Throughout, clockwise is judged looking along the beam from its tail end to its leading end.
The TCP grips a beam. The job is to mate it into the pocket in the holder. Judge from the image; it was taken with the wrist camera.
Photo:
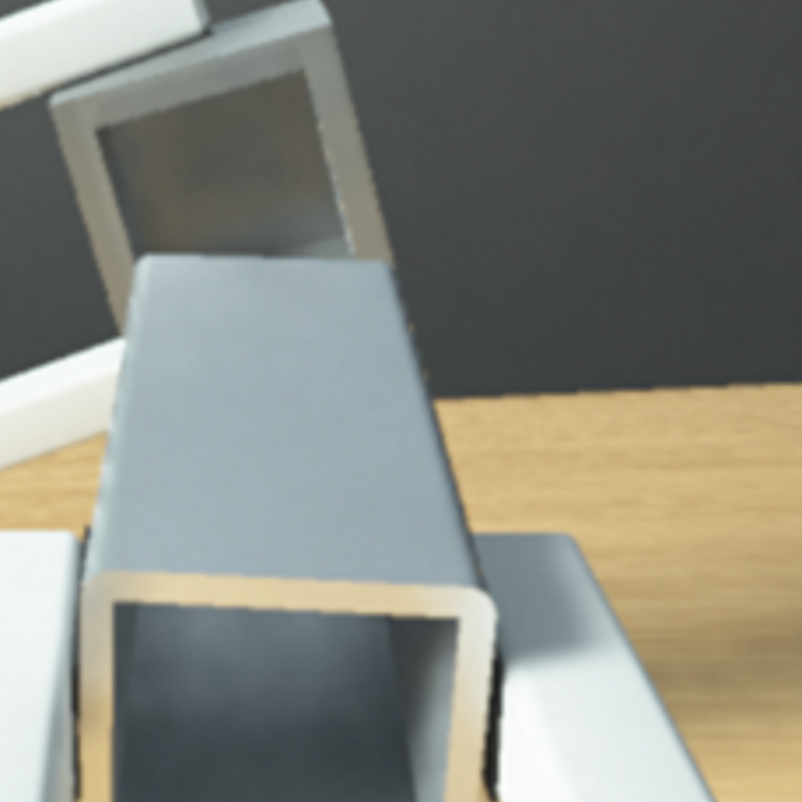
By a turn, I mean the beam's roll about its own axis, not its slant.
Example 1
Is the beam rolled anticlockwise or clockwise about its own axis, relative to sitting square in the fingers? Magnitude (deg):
2° clockwise
